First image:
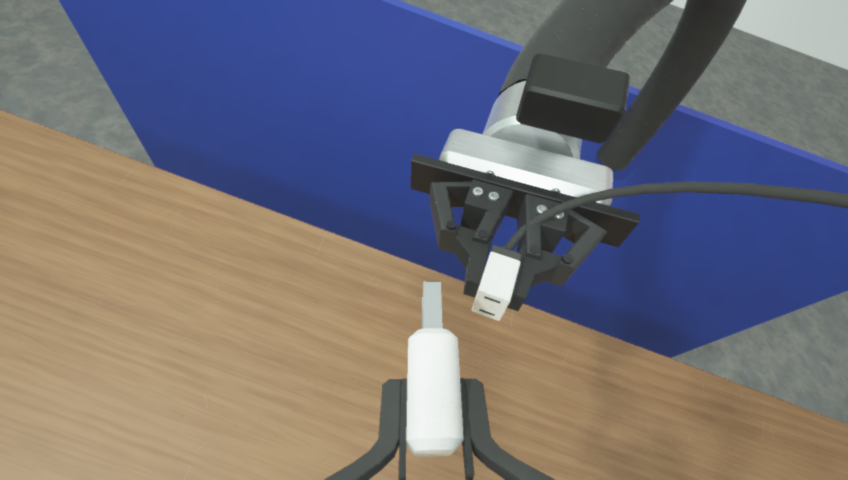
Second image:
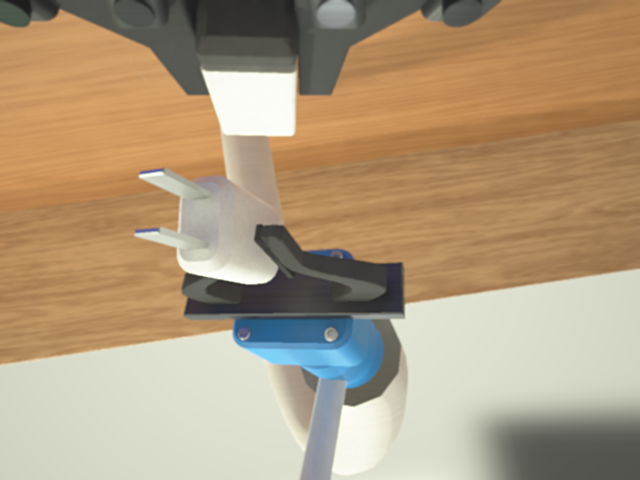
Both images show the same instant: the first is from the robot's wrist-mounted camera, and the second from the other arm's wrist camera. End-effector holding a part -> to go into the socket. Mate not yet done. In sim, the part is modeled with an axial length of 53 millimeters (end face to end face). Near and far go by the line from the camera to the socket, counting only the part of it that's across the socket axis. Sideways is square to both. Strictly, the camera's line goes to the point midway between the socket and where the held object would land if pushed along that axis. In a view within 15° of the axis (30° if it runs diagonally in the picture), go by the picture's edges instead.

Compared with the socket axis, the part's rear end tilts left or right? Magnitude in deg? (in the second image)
Right, 19°
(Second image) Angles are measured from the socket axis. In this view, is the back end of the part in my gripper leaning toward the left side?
No
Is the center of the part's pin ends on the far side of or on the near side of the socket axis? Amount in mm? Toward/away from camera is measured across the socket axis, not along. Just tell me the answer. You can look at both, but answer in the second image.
Near side, 7.2 mm
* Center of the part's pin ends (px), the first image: (430, 289)
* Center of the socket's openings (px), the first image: (489, 306)
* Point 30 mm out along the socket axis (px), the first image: (469, 374)
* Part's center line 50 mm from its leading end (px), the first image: (433, 442)
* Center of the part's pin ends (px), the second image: (148, 200)
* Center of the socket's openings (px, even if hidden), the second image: (260, 84)
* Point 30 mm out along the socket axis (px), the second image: (268, 149)
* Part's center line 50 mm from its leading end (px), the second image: (255, 243)
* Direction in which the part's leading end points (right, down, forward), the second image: [-0.32, -0.19, -0.93]
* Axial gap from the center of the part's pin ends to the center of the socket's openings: 11.8 mm
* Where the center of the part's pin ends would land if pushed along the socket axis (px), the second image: (126, 181)
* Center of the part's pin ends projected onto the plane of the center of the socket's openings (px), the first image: (441, 264)
